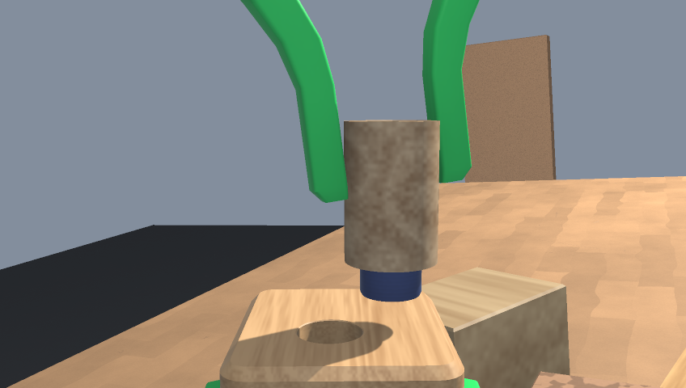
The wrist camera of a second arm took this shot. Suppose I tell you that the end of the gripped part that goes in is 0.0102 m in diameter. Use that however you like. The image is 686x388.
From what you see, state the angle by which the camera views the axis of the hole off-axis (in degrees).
70°

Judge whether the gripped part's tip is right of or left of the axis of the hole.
Right

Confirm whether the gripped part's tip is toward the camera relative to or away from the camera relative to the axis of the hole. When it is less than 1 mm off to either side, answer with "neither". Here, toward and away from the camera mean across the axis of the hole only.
Away

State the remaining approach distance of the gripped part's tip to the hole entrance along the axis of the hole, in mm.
5.6 mm

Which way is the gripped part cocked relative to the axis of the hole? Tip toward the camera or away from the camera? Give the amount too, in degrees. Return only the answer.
0°

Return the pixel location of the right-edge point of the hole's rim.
(363, 331)

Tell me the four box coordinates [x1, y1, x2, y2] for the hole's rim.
[296, 319, 362, 343]

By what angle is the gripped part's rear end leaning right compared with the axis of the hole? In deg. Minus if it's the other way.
0

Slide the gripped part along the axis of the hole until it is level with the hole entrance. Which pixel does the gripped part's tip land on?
(390, 325)

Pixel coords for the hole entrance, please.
(329, 331)

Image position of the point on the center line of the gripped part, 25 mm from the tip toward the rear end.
(391, 143)

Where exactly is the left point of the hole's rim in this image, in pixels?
(297, 330)

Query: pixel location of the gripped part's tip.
(390, 293)

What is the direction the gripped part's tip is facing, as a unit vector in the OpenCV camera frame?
[0.01, 0.99, 0.14]
